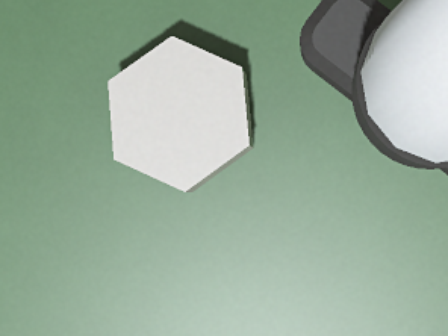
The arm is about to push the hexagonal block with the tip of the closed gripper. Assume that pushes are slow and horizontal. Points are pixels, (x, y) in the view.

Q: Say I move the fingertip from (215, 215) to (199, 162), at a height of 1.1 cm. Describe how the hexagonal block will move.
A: It slides along with almost no turn.
